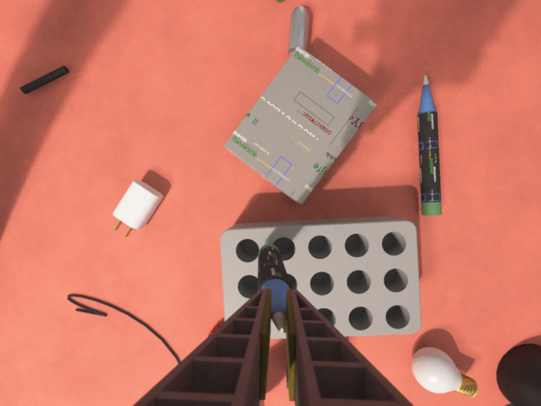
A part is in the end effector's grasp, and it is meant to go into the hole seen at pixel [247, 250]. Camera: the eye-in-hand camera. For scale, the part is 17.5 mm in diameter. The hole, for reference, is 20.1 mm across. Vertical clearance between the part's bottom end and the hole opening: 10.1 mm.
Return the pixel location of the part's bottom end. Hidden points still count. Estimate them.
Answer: [269, 254]
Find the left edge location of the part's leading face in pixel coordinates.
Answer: [259, 254]
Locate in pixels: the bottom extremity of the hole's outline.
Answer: [247, 262]
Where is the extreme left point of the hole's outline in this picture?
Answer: [235, 250]
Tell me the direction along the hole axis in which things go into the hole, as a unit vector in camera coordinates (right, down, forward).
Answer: [0.04, -0.01, 1.00]
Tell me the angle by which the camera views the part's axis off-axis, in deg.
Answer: 11°
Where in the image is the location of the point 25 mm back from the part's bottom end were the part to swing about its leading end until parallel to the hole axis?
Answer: [267, 261]
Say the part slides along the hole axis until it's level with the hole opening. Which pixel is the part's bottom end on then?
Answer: [269, 252]
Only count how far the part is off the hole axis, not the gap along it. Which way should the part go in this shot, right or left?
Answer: It should go left.
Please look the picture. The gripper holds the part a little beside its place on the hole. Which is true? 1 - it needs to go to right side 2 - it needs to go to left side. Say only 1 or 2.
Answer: 2
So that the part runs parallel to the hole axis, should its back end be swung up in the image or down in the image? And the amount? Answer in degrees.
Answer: 0°
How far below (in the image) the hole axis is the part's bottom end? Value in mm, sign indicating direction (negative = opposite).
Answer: +1
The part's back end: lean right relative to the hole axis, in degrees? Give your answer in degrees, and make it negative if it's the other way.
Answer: +4
